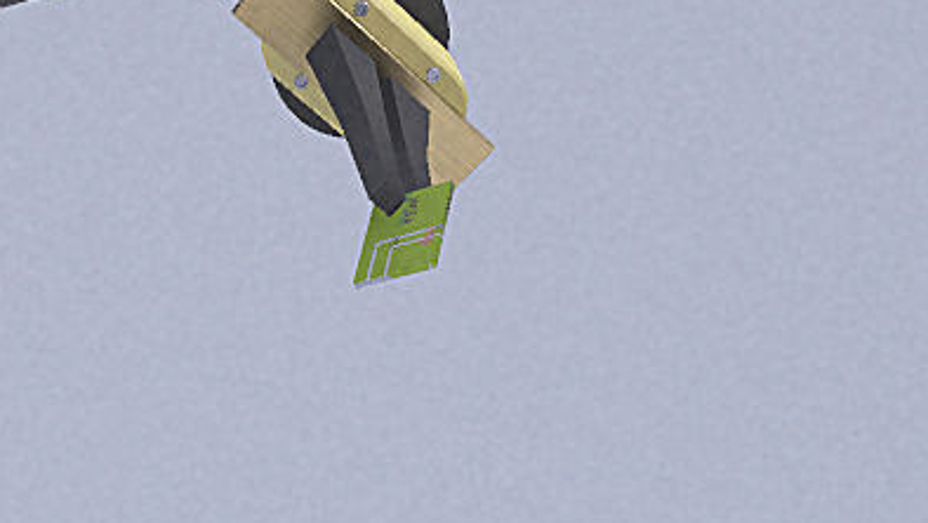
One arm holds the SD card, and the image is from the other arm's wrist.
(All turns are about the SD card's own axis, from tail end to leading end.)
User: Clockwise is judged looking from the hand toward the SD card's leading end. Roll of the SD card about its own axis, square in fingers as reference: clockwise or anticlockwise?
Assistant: Anticlockwise
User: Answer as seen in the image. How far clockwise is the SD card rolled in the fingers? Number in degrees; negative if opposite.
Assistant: 21
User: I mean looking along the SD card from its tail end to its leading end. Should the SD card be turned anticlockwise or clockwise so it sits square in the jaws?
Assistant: Clockwise
